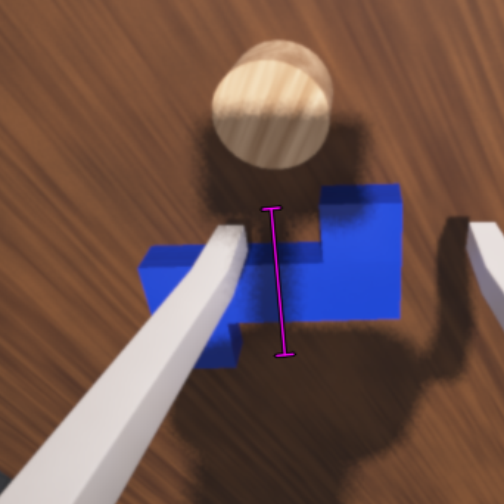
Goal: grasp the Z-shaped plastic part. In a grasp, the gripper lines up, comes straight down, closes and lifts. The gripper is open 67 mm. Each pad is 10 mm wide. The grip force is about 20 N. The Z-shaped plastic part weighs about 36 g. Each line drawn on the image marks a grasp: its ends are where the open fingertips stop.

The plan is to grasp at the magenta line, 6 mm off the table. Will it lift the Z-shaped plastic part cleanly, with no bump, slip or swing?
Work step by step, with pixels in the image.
Open fingertips: (284, 355) and (271, 208)
Way in: clear.
The fingers overlap it by 5 mm from their tips.
Width at the pads: 25 mm
Once gripped, the pads press on it head-on.
Weight: about 36 g
Center of mass: (276, 282), 1 mm horizontally from the middle of where it's gripped
The pads can hold that.
Answer: Yes
